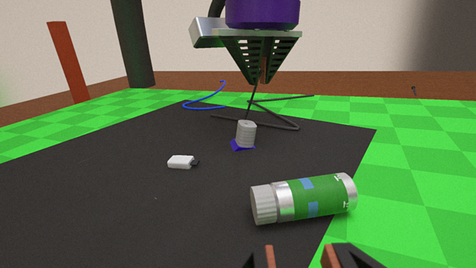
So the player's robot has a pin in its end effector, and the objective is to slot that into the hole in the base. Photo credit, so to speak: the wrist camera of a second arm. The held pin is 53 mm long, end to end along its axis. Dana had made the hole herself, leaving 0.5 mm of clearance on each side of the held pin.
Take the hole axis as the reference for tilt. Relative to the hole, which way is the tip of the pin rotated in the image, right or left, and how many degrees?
Left, 9 degrees
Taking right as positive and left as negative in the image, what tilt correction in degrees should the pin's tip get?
9°
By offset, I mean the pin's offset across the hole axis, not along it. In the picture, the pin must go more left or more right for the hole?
More right
